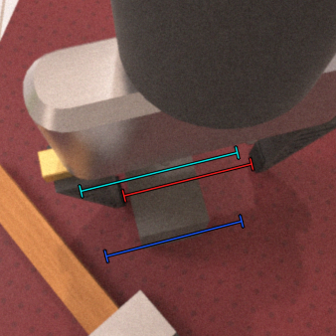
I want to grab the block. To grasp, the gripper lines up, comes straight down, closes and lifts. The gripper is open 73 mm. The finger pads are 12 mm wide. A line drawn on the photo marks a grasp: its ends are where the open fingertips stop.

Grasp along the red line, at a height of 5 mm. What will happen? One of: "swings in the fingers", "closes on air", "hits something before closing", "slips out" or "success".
success
